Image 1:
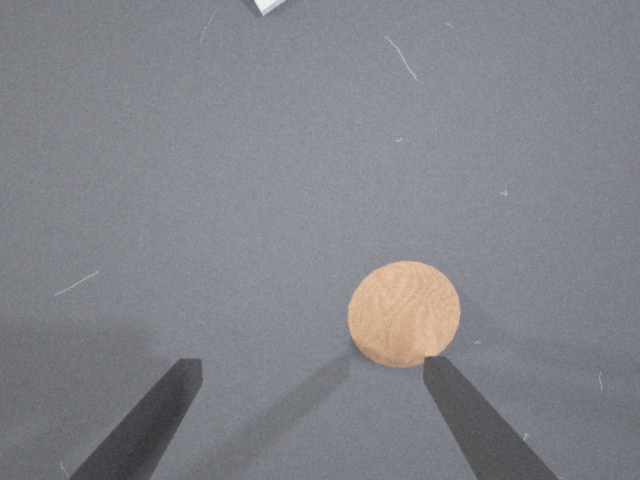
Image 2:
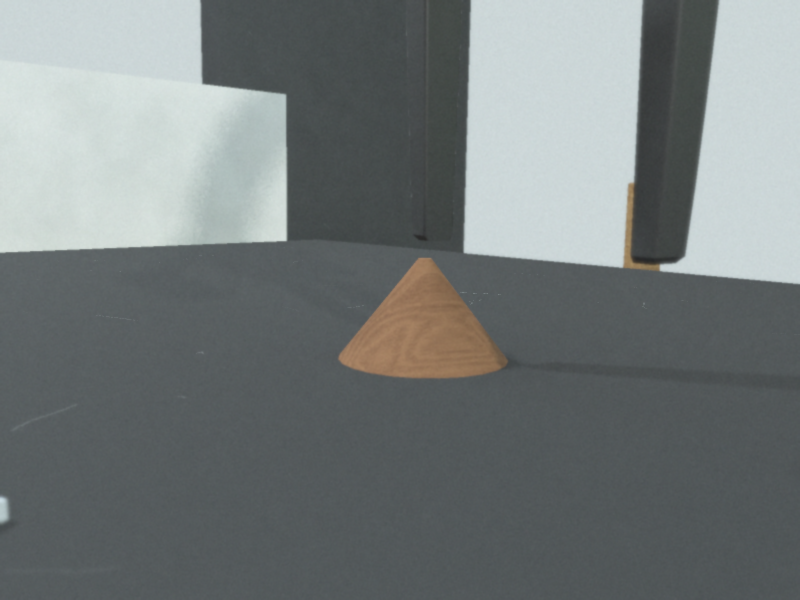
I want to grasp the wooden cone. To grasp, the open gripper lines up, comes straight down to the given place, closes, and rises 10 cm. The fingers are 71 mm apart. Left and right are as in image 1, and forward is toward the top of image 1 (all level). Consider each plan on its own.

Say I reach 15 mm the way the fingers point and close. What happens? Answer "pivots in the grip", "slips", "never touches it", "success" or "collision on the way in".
collision on the way in

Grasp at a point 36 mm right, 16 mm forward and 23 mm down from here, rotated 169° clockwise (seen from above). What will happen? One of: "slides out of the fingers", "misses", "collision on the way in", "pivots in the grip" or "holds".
slides out of the fingers

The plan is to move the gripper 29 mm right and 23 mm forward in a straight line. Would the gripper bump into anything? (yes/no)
no

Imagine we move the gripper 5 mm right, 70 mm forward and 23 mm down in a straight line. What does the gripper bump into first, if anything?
Nothing

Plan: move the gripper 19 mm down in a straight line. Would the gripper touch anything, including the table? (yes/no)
yes
